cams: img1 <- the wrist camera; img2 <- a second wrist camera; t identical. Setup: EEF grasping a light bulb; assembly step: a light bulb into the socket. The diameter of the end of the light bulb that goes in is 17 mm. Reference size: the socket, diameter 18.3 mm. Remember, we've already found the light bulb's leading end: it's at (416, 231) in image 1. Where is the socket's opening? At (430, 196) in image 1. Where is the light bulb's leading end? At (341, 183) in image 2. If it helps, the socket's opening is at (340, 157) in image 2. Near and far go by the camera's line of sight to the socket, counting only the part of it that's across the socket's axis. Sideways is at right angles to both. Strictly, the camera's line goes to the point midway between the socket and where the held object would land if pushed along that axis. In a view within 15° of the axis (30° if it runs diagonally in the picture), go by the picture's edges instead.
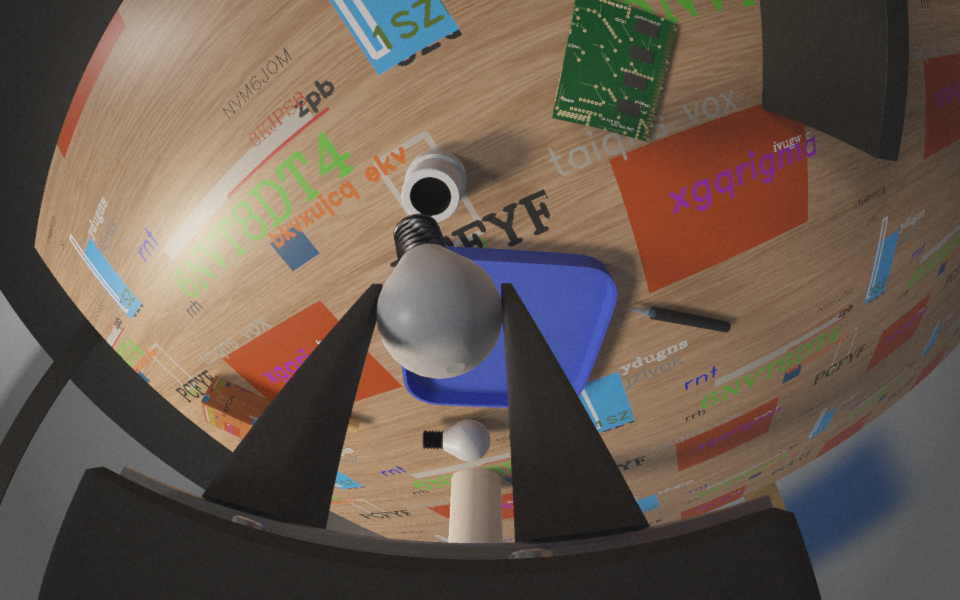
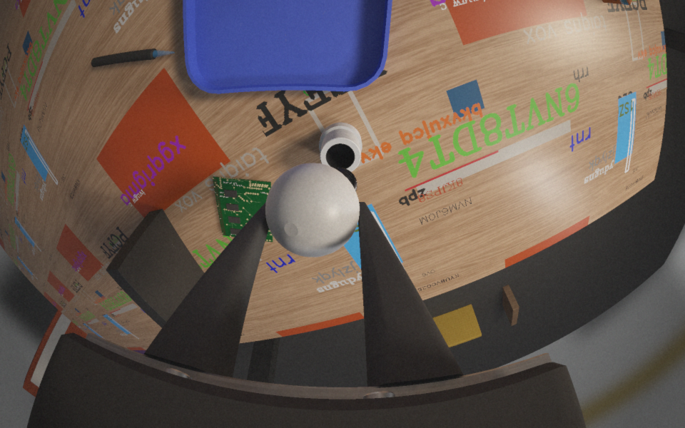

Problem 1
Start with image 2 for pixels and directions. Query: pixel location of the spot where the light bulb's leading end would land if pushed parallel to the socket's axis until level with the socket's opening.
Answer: (342, 156)
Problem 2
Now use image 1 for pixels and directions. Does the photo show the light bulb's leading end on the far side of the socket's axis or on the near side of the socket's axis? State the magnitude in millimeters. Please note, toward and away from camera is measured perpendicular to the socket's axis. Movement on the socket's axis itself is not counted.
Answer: 0.7 mm to the far side
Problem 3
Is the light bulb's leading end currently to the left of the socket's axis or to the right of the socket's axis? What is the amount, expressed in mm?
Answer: 0.8 mm left
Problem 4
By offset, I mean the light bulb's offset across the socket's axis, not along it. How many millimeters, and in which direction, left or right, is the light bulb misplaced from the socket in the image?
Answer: 0.8 mm, left
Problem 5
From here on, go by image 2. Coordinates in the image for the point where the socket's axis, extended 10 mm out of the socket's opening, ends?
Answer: (340, 163)
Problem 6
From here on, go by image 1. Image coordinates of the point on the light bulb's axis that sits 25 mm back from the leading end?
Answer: (430, 281)
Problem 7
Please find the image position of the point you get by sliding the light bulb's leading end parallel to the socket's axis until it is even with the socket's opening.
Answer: (428, 197)
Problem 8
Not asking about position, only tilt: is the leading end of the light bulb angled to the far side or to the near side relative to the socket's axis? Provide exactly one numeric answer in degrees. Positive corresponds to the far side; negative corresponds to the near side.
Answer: -6.5
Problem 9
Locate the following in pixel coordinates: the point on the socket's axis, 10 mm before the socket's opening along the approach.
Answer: (427, 205)
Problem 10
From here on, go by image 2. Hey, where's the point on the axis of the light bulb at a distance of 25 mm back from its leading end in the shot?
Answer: (324, 199)
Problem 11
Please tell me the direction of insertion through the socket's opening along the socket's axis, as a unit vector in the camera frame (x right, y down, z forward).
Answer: [0.00, -0.60, 0.80]
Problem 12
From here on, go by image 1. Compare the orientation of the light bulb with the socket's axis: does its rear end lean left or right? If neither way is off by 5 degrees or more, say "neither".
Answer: Right
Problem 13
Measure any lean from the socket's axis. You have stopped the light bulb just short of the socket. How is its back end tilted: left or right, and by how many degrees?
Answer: Right, 20.7°
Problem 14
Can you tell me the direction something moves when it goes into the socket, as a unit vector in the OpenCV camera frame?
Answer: [0.00, -0.61, 0.80]
